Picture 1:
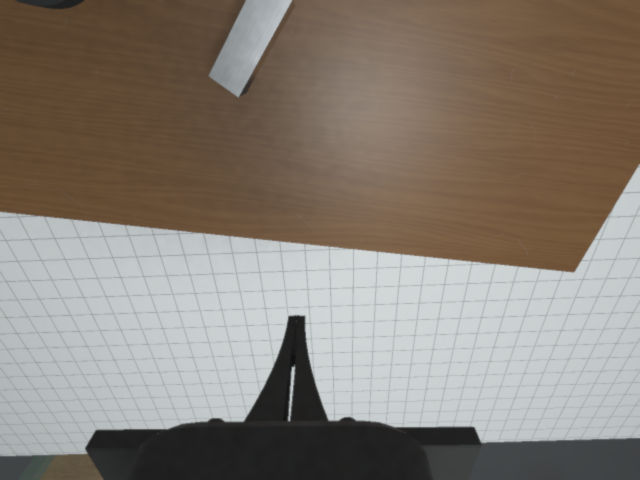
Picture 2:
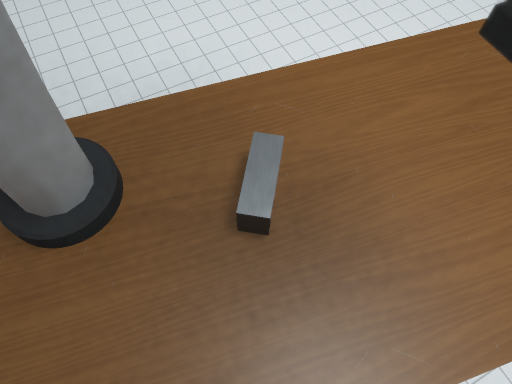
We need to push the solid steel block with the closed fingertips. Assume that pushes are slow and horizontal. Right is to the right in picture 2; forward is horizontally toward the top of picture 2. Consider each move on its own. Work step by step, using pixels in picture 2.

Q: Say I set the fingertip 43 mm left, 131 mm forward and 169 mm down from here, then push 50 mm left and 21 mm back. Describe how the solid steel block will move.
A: Center of mass: (261, 182)
Path: (307, 137) to (246, 158)
Looking along the push, its line passes 28 mm right of the center of mass.
Pushing on the right turns it counterclockwise.
Answer: It slides, and turns counterclockwise by about 35° (seen from above).

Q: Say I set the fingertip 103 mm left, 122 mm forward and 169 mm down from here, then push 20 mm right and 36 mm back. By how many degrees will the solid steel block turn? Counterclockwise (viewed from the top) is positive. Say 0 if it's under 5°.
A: Center of mass: (261, 182)
Path: (235, 146) to (259, 183)
The line of the push goes through the center of mass.
The fingertip meets that side 51° from head-on, so it slides along it, and the force ends up left of the center of mass.
That turns it clockwise.
Answer: -20

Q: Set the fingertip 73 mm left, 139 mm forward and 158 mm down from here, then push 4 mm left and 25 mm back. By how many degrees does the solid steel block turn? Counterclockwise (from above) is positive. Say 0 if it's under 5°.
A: Center of mass: (261, 182)
Path: (272, 122) to (267, 147)
The line of the push goes through the center of mass.
That leaves almost no lever to turn it.
Answer: 0

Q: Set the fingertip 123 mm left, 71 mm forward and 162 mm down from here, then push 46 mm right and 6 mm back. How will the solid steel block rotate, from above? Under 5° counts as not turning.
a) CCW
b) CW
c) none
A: Center of mass: (261, 182)
Path: (206, 197) to (268, 205)
Looking along the push, its line passes 20 mm right of the center of mass.
Pushing on the right turns it counterclockwise.
Answer: a
